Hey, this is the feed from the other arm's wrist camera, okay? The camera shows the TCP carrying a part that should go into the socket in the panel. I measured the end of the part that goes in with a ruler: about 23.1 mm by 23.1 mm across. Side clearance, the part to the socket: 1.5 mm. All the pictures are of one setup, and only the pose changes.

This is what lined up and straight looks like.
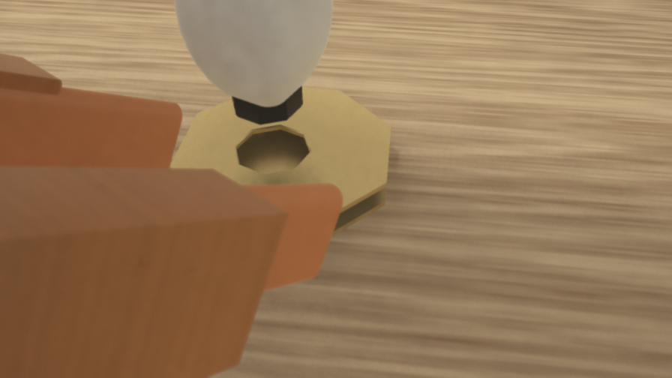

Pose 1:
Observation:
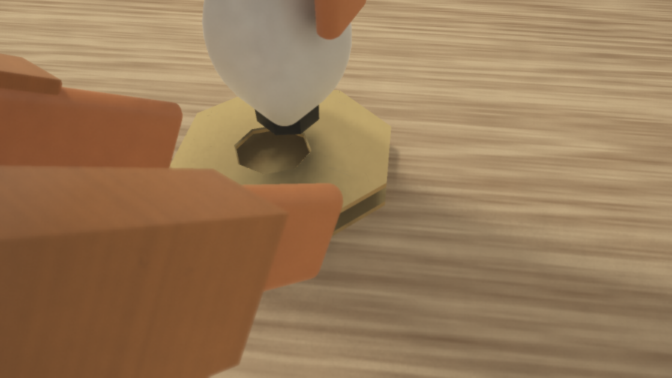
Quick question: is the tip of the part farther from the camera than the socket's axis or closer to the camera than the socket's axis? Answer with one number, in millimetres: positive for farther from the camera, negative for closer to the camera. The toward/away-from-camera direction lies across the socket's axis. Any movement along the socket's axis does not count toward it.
10.8

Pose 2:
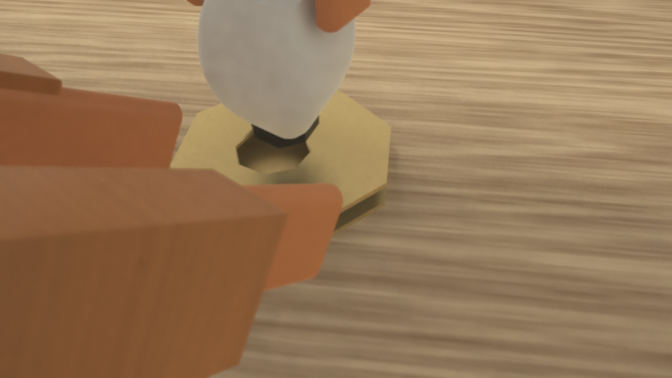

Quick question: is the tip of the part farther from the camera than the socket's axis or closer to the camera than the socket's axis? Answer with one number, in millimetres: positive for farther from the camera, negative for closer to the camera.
-1.5

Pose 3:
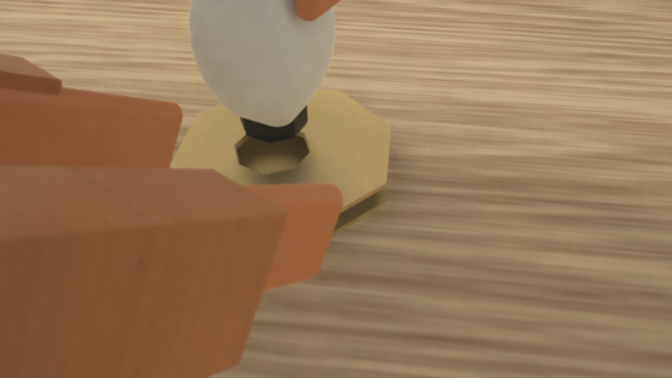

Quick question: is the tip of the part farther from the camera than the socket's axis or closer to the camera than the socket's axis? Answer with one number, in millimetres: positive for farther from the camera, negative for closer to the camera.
5.2

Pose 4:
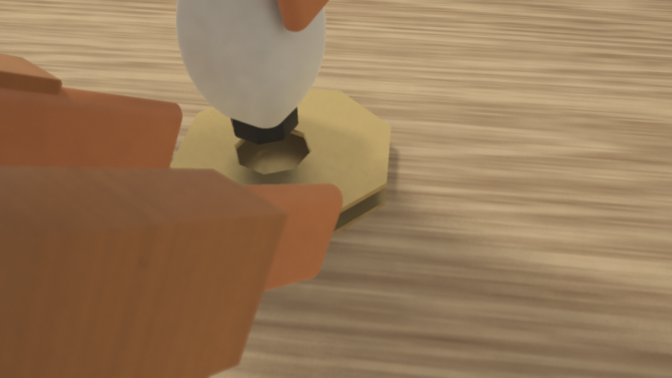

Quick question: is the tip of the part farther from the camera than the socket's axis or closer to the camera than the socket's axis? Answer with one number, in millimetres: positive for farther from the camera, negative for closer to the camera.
3.3

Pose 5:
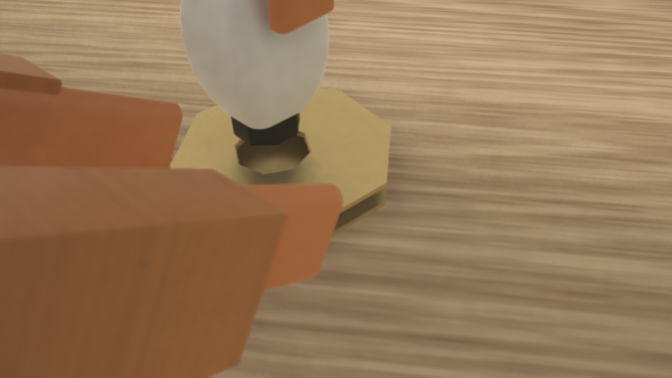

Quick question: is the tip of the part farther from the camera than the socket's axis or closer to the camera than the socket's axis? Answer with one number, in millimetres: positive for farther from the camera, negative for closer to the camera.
2.5
